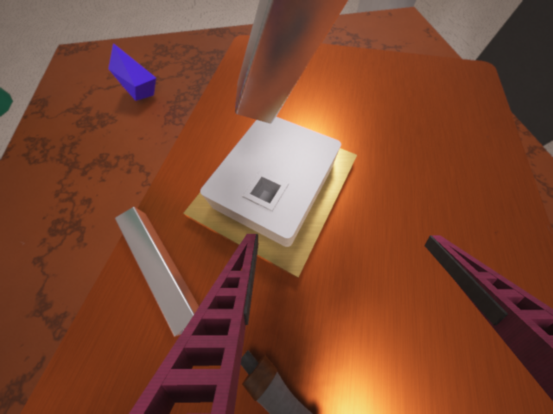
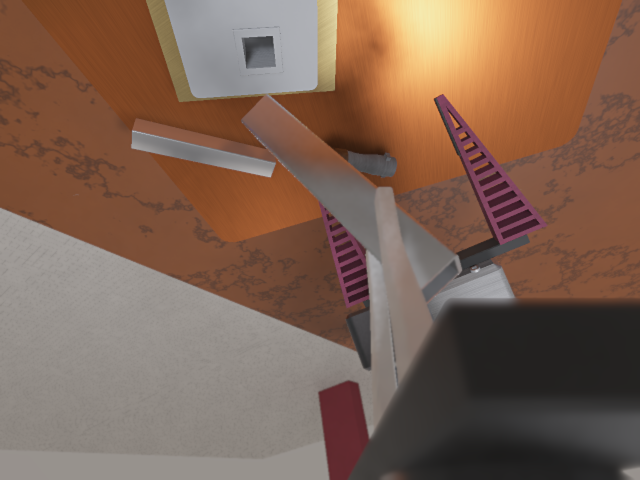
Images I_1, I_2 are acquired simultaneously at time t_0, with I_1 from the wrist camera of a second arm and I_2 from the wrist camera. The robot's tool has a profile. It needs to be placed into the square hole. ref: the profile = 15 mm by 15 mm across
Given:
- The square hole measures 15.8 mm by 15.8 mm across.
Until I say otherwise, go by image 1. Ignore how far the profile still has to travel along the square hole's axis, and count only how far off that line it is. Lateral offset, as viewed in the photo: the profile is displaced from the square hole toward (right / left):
Right

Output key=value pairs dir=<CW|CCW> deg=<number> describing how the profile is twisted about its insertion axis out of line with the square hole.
dir=CCW deg=29

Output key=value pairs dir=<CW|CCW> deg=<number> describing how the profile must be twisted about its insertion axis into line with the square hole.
dir=CW deg=29

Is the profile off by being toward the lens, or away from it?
Away from the lens, 2.2 mm.

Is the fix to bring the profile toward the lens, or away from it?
Toward the lens, 2.2 mm.

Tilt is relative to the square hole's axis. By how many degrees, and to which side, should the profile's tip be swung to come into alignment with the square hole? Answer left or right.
22 degrees, right

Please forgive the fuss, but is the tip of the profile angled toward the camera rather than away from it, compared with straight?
No

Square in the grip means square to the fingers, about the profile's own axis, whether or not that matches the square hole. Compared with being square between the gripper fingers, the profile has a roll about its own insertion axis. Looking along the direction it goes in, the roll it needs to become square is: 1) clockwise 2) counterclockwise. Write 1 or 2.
1

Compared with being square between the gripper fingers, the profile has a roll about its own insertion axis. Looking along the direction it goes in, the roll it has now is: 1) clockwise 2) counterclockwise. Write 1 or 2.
2
